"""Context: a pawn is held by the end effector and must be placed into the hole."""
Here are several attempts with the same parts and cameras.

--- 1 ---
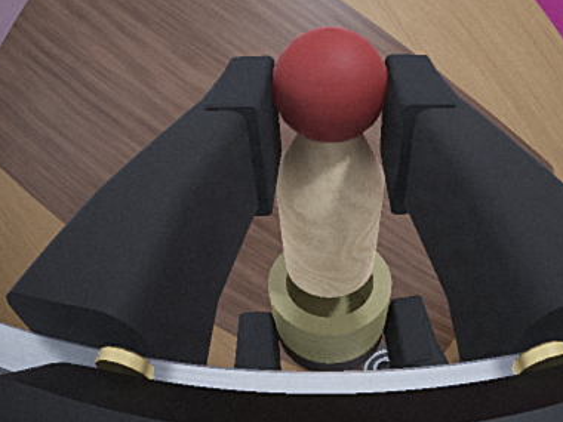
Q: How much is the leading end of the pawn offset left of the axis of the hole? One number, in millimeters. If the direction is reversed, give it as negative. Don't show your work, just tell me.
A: 0

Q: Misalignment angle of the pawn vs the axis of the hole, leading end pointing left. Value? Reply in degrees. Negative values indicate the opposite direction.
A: 0

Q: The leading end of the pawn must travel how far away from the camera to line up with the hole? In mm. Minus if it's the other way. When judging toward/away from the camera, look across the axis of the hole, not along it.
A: -3

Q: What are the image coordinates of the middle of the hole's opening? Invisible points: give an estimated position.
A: (329, 280)

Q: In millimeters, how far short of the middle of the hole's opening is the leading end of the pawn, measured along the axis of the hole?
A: 6 mm

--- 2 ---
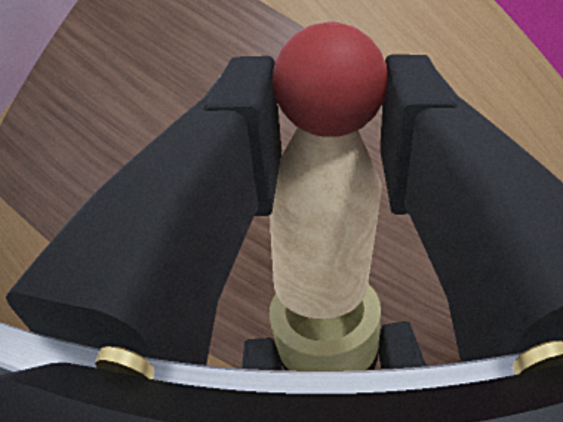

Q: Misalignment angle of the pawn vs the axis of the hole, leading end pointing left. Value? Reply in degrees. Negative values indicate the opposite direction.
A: 6

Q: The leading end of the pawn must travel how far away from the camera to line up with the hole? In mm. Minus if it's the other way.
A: 10

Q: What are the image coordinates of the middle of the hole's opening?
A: (324, 308)

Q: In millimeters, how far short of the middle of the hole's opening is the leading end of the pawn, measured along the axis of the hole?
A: 25 mm

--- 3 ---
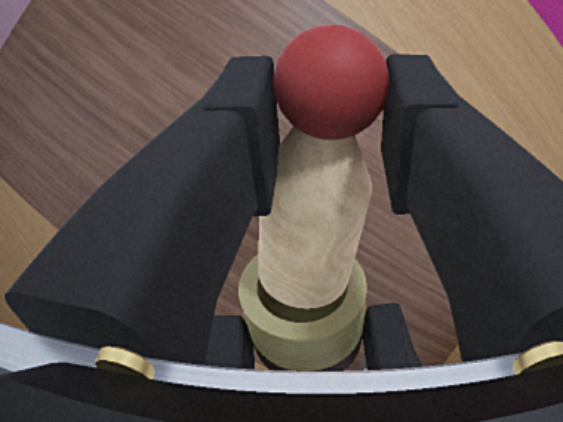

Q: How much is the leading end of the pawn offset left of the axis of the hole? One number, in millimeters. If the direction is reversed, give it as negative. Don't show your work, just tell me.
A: -1

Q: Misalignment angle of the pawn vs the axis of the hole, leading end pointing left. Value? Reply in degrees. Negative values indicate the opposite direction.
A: 8

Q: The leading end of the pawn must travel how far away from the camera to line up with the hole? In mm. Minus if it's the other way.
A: -2

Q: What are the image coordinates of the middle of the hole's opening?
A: (302, 284)

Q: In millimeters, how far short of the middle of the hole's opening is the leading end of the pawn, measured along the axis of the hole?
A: 4 mm

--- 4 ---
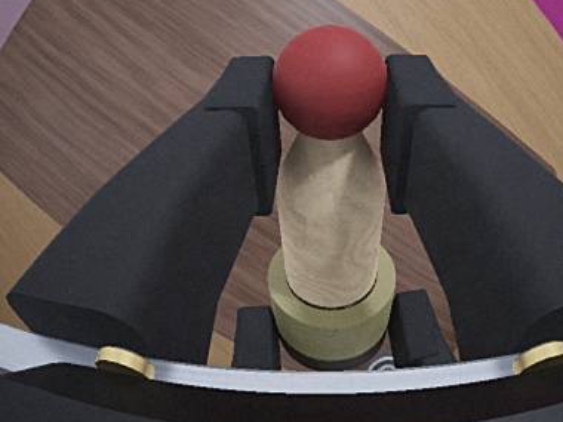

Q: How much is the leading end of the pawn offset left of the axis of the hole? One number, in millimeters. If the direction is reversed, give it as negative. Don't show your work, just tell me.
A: 0

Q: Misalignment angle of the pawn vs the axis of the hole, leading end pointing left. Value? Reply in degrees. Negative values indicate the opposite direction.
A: 0

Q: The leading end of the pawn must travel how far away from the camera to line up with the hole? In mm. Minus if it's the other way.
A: 0

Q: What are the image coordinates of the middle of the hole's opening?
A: (331, 273)

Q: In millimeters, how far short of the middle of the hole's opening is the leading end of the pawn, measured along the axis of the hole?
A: 1 mm

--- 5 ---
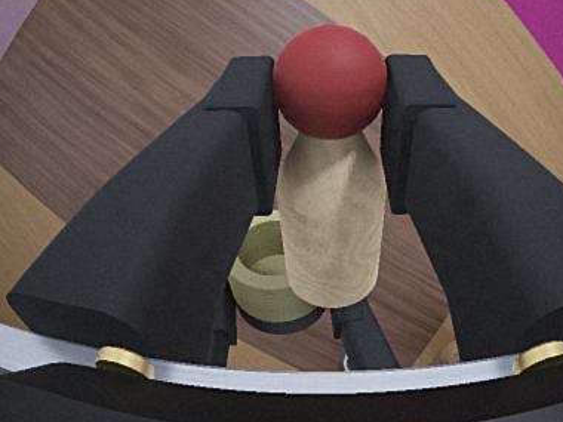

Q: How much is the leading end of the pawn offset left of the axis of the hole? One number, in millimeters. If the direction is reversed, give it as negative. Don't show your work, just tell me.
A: -19

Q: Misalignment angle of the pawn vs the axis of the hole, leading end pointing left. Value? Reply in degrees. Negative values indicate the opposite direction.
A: 0

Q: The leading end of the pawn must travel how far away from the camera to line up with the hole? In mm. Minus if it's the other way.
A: 25

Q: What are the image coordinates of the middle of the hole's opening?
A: (274, 246)

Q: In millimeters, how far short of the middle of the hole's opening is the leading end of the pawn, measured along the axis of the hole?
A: 14 mm

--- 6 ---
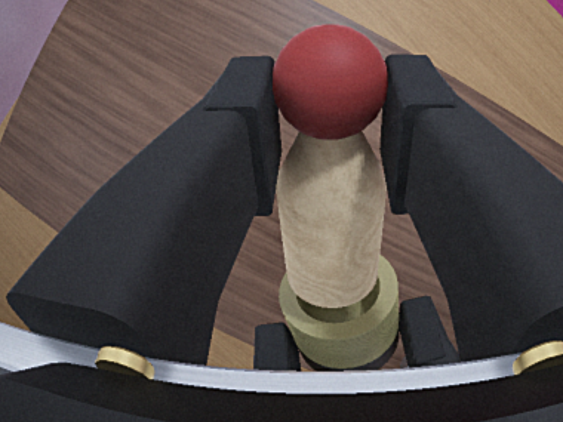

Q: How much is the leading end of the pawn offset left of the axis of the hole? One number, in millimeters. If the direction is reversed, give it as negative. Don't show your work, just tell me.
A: 1

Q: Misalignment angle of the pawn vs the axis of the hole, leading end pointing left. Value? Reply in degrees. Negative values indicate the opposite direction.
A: 7

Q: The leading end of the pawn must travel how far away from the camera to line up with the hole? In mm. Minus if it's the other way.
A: 2

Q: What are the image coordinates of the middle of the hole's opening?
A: (337, 287)

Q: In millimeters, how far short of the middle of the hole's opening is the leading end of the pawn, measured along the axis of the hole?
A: 12 mm

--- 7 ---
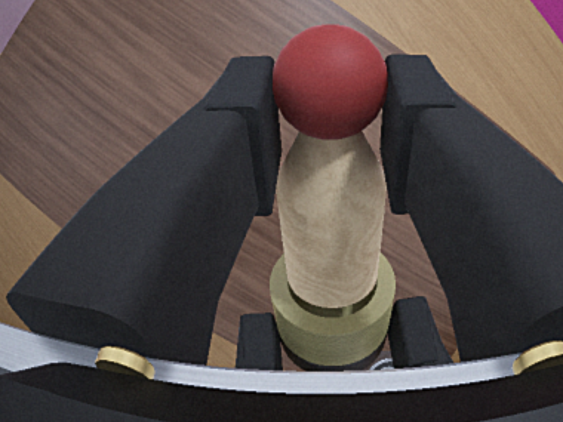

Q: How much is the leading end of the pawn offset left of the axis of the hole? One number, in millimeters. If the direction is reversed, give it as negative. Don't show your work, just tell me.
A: 0

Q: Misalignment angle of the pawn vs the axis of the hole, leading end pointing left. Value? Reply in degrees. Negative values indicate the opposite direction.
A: 0

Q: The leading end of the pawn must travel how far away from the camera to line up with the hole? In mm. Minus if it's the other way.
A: 0

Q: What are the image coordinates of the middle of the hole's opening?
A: (332, 280)

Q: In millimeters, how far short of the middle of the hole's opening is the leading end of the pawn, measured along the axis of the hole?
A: 5 mm

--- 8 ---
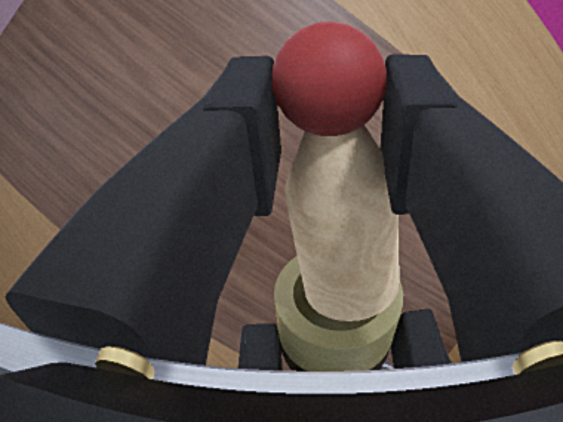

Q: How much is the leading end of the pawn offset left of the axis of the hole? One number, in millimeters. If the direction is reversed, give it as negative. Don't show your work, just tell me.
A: -4

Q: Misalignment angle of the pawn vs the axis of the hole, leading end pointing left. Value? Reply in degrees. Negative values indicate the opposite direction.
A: -8

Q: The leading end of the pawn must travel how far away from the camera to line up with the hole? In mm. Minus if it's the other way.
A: 1

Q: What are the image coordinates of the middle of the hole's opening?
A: (339, 292)

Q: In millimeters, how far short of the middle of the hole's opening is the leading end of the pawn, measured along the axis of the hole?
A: 5 mm
